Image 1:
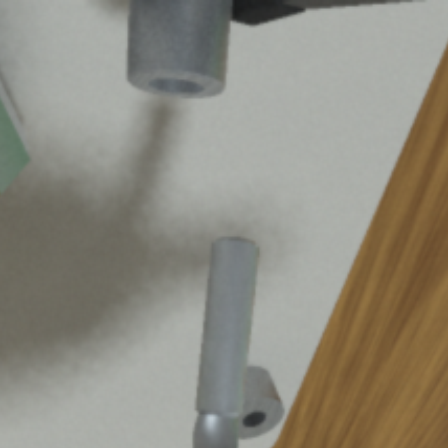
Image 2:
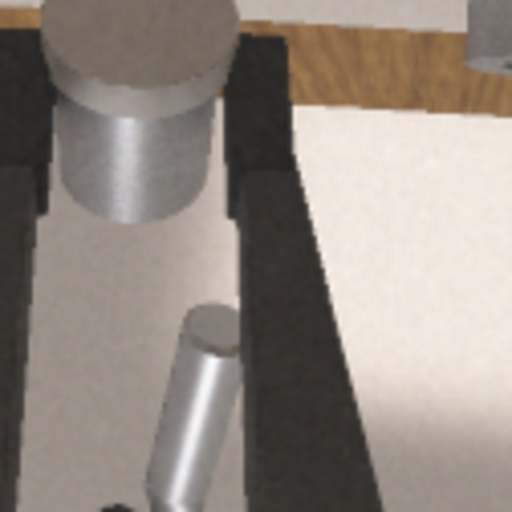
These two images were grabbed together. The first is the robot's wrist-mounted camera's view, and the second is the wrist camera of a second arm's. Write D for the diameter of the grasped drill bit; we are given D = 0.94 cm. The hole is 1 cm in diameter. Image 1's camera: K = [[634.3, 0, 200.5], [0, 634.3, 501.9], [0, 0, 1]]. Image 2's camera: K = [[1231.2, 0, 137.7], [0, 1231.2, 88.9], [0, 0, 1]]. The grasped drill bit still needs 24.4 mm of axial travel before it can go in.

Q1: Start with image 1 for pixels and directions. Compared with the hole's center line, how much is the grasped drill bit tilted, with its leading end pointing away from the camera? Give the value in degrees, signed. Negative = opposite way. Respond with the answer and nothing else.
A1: +12
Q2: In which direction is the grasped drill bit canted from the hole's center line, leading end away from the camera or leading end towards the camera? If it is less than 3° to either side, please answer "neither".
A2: away
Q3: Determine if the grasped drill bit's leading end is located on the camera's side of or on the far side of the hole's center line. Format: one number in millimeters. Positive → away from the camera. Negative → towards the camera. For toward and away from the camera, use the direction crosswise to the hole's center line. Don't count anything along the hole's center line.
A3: 0
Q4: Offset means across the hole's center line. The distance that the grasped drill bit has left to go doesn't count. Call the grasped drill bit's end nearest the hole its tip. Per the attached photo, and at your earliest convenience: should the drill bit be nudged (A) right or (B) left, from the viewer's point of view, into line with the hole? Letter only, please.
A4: B
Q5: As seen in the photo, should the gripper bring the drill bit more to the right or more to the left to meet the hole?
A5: It should bring it more to the left.
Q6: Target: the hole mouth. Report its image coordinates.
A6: (175, 86)
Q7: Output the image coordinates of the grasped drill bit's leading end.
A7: (236, 241)
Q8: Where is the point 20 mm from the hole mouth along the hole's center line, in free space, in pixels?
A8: (169, 210)
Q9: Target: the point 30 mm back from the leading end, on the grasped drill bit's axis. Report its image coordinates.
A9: (219, 400)
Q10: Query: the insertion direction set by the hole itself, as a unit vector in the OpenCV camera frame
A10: [0.08, -0.93, -0.36]
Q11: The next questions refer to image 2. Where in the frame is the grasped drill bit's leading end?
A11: (219, 324)
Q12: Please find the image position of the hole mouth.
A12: (133, 165)
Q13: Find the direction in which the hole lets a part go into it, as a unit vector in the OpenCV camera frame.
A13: [0.03, -0.69, -0.73]
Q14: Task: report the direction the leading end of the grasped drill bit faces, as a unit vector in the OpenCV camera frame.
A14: [0.14, -0.80, -0.59]
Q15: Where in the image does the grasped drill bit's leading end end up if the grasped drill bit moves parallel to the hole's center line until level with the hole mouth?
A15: (236, 206)
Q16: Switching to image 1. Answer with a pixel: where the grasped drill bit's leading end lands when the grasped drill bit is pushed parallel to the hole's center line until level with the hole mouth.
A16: (249, 93)
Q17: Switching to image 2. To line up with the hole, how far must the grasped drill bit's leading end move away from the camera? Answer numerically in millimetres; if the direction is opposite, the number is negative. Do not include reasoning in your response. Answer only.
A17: +5
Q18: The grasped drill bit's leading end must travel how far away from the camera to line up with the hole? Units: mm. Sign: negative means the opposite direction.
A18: +5
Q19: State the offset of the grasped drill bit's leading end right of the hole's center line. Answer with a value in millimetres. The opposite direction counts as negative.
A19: +12
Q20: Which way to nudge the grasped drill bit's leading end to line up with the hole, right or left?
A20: left
